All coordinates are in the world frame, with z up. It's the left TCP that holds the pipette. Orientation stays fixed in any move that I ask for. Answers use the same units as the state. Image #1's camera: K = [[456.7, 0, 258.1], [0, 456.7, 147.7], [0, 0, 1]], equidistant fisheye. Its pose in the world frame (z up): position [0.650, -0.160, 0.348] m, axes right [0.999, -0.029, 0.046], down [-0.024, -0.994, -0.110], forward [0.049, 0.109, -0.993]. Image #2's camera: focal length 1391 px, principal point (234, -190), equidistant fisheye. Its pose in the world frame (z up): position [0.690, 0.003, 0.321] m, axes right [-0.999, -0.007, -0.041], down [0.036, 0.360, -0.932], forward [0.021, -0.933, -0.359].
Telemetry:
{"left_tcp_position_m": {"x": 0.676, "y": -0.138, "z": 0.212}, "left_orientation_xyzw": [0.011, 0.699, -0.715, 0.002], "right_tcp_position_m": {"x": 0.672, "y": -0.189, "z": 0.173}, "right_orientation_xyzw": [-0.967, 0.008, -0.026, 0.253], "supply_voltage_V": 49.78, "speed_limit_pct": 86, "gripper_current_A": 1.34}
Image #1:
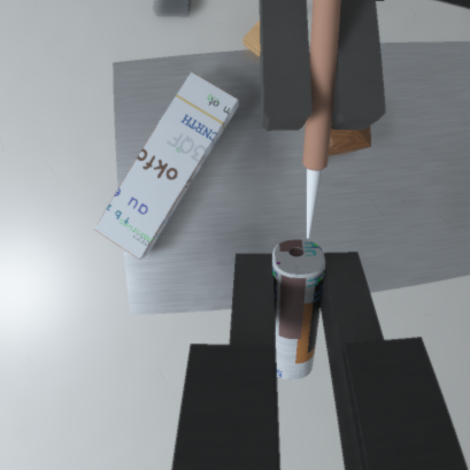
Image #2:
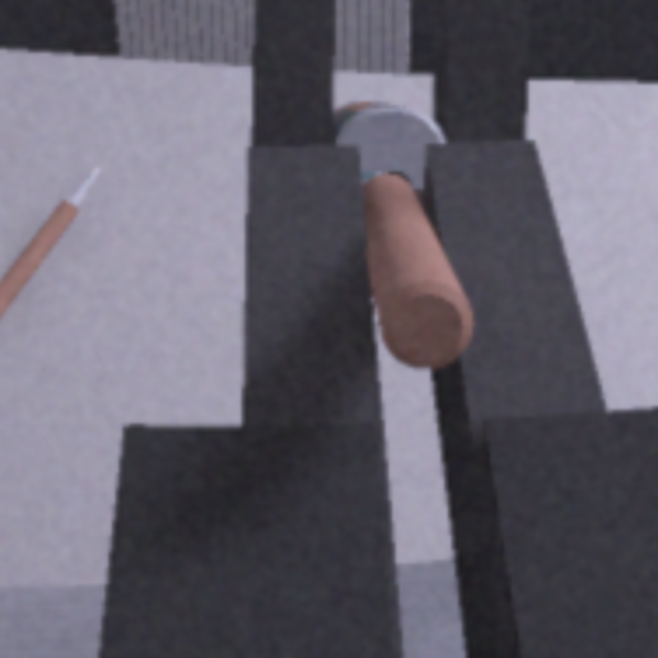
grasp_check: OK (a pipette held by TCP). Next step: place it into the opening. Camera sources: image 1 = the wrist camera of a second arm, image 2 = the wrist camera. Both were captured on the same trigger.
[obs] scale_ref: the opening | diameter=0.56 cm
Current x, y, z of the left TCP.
{"x": 0.676, "y": -0.138, "z": 0.212}

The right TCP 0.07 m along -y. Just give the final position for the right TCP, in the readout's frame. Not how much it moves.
{"x": 0.672, "y": -0.259, "z": 0.173}

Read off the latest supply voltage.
49.78 V
